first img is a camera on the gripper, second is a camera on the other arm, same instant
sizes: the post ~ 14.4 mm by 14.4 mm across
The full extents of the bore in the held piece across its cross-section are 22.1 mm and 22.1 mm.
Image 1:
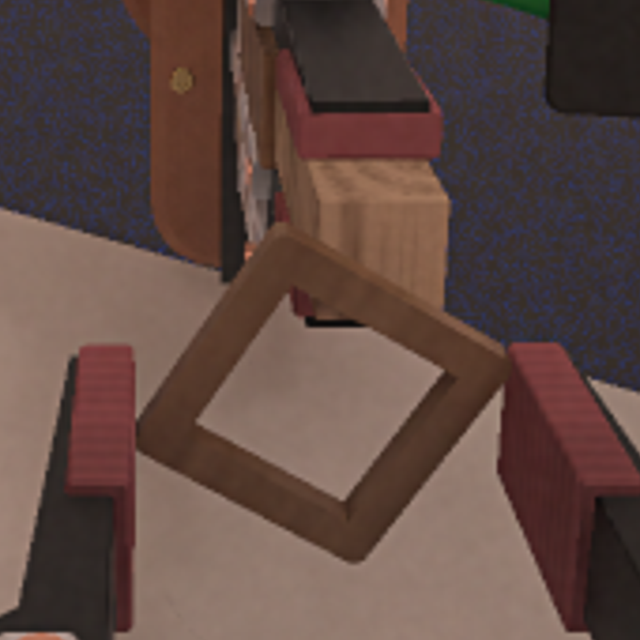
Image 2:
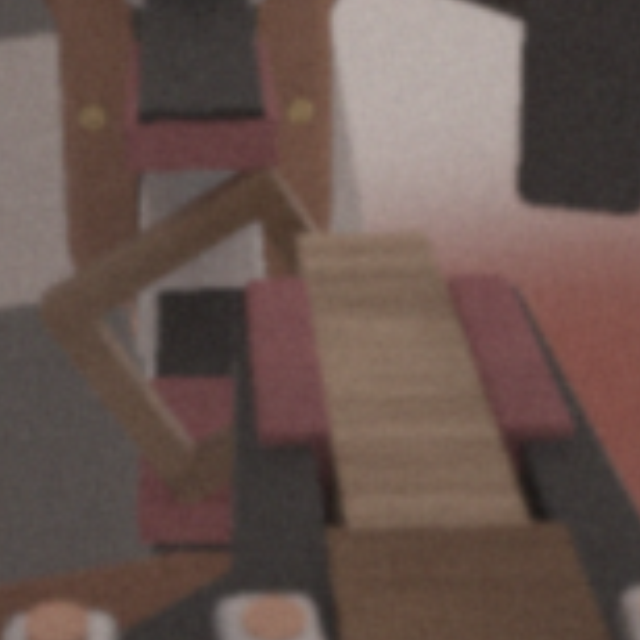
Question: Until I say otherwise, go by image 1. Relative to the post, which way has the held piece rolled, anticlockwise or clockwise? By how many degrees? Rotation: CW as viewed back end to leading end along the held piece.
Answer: clockwise, 32°
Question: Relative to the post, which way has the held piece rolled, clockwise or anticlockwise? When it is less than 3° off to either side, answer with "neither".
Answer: clockwise
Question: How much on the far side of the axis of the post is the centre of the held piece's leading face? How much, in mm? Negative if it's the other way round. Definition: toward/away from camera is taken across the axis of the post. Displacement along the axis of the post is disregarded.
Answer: 12.7
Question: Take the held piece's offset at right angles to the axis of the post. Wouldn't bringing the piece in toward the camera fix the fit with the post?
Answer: Yes
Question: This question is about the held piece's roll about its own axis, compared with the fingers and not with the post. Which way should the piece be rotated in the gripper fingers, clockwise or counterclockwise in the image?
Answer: Counterclockwise
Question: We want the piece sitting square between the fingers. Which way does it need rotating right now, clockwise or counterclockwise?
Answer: It needs rotating counterclockwise, by 32°.
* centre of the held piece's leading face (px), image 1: (317, 389)
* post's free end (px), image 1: (381, 261)
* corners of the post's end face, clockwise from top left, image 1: (319, 201), (449, 201), (442, 319), (316, 320)
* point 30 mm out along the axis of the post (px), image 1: (428, 380)
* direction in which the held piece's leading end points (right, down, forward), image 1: [0.02, -0.37, 0.93]
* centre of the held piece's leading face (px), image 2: (225, 345)
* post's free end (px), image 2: (360, 291)
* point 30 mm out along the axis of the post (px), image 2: (336, 191)
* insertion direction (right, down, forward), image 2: [0.01, 0.32, -0.95]
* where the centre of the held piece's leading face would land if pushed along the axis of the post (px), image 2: (225, 349)
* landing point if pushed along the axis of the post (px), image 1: (316, 385)
